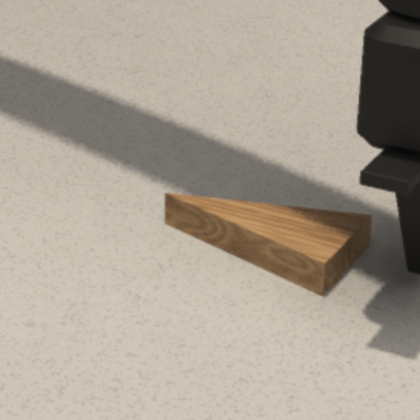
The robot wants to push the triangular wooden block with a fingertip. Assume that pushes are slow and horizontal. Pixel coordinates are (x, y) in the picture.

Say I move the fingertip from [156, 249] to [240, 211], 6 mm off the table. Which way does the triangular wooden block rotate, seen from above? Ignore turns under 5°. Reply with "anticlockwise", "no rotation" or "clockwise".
clockwise
